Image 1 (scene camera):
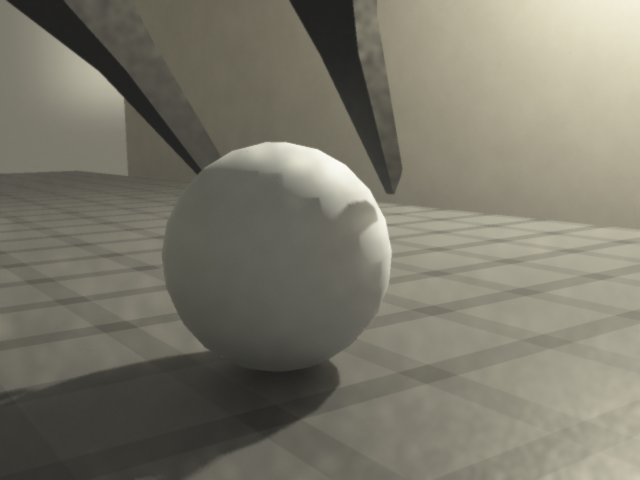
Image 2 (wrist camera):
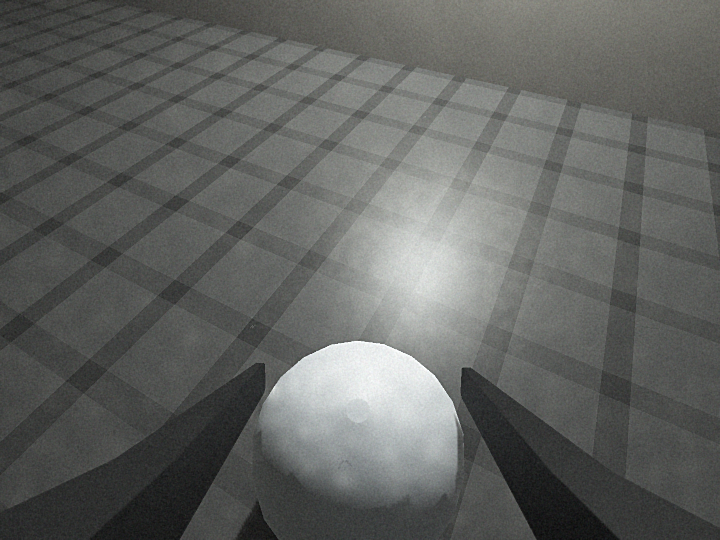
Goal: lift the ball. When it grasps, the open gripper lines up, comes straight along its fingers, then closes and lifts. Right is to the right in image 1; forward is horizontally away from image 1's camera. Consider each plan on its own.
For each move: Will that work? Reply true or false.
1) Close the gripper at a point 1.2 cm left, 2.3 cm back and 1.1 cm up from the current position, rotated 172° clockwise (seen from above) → false
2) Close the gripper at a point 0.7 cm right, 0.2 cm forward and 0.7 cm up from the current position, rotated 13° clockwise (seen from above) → false
